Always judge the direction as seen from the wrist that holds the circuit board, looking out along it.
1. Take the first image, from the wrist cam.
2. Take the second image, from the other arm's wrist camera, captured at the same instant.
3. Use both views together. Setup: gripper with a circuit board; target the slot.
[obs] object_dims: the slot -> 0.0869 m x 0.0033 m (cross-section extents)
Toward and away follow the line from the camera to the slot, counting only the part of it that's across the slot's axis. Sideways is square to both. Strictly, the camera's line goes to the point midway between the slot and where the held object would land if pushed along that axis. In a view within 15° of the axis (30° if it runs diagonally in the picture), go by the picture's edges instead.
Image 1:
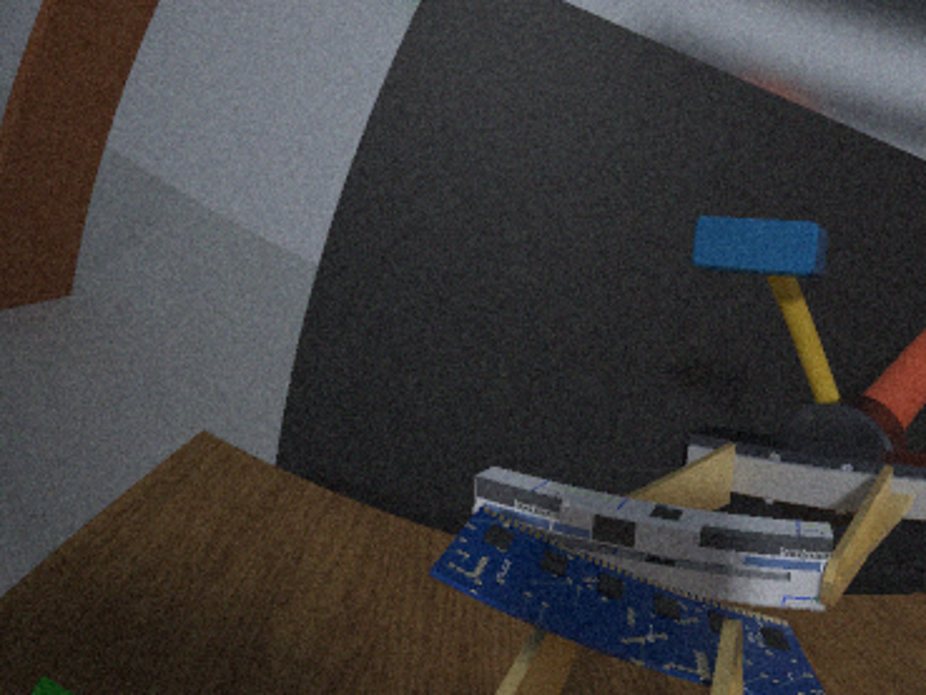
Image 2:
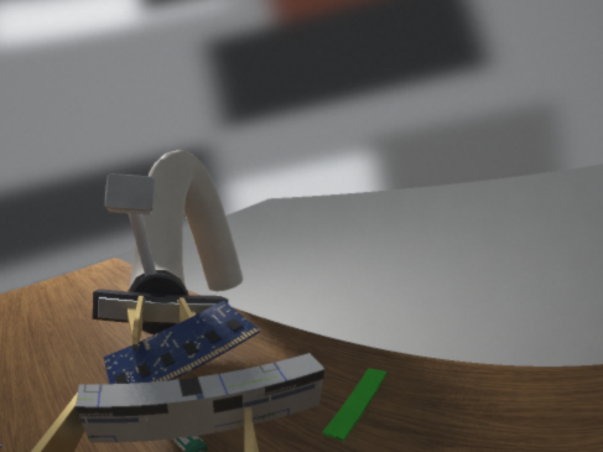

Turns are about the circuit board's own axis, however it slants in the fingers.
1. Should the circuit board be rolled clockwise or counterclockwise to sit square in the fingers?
counterclockwise
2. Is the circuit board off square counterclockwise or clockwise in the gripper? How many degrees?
clockwise, 25°
